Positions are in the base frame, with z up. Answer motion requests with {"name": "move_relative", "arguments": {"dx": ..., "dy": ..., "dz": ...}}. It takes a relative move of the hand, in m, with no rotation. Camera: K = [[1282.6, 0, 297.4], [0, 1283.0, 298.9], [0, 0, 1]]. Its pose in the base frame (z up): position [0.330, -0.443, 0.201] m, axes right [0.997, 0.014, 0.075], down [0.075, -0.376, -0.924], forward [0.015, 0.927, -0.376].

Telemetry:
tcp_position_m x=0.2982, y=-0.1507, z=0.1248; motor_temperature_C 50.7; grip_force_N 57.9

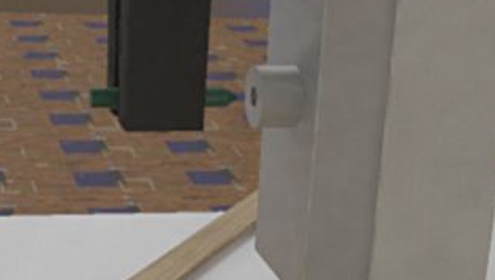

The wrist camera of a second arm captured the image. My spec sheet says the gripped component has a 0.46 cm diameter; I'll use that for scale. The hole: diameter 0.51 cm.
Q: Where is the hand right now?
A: x=0.2982, y=-0.1507, z=0.1248
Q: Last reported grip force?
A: 57.9 N
